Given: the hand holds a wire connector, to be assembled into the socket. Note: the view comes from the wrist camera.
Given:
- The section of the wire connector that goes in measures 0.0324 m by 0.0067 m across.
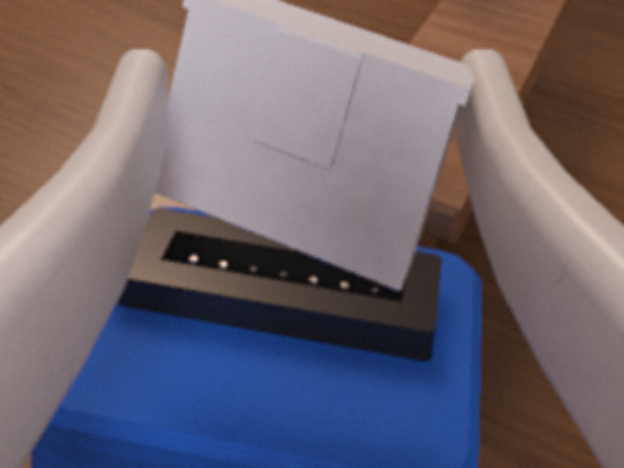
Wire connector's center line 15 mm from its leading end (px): (308, 116)
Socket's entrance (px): (284, 264)
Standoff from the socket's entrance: 13 mm
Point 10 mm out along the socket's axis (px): (289, 201)

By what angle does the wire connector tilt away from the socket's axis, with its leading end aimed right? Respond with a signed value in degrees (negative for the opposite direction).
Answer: -10

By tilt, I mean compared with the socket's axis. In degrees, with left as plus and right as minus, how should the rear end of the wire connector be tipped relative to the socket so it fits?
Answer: +10°
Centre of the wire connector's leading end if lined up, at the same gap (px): (290, 179)

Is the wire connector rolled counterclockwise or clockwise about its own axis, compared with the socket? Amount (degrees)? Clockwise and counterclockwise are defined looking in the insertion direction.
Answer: 8° clockwise

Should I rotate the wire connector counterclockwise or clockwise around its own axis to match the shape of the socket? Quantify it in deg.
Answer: 8° counterclockwise
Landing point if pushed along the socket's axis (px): (272, 318)

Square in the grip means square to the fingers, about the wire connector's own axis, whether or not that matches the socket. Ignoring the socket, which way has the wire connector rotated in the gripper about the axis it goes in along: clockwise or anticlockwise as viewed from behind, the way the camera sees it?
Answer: clockwise

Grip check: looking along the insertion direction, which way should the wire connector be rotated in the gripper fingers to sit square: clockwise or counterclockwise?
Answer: Counterclockwise
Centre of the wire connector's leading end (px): (278, 227)

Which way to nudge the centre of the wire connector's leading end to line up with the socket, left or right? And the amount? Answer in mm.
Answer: 1 mm right

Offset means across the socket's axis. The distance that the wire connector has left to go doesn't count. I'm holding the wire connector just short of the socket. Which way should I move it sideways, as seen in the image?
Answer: Right.

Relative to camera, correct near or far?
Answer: Far

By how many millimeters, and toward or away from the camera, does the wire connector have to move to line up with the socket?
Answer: 11 mm away from the camera.

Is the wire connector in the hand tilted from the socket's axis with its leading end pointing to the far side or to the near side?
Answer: Near side

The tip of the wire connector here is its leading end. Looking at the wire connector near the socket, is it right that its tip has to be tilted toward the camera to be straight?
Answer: No
